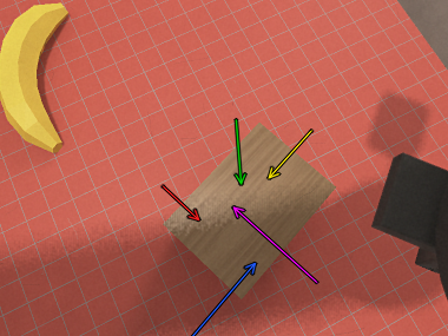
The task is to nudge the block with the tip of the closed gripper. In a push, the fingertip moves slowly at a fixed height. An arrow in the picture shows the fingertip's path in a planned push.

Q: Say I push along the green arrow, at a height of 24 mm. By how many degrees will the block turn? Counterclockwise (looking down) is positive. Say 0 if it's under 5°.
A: -10
